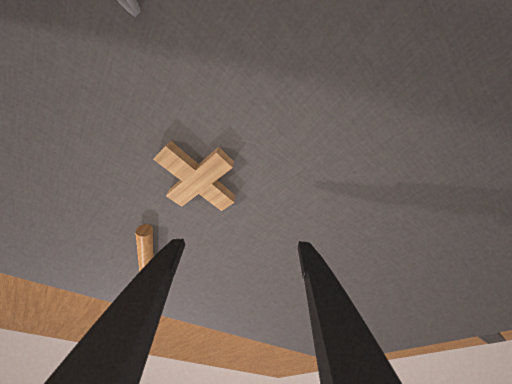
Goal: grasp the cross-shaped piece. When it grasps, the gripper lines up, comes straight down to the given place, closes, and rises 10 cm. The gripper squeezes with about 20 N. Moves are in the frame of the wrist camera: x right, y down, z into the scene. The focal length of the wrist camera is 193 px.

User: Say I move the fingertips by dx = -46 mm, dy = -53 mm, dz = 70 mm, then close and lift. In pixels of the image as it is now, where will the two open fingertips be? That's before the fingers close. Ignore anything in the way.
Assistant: [165, 172] and [238, 173]

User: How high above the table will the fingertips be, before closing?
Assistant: 3 mm

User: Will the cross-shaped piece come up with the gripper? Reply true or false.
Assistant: true

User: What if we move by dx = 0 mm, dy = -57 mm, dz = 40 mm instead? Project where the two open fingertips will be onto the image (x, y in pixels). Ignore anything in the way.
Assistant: [201, 163] and [287, 165]

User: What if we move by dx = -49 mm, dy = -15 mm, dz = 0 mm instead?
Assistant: [111, 219] and [224, 221]

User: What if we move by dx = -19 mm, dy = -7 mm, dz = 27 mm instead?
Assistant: [174, 223] and [267, 225]

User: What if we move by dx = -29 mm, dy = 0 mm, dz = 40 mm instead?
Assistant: [168, 229] and [254, 231]
